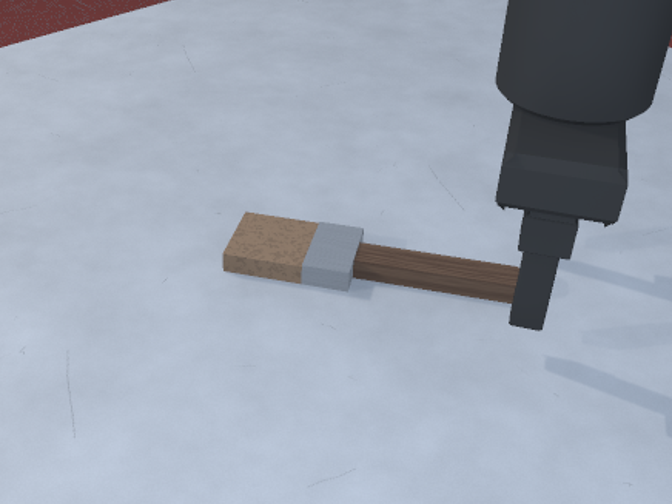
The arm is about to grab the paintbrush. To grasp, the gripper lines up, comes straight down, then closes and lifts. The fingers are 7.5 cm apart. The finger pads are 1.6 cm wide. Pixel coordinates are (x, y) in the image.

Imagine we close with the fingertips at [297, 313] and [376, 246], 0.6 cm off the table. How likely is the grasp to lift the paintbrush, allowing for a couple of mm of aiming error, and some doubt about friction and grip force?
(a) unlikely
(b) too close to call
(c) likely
b
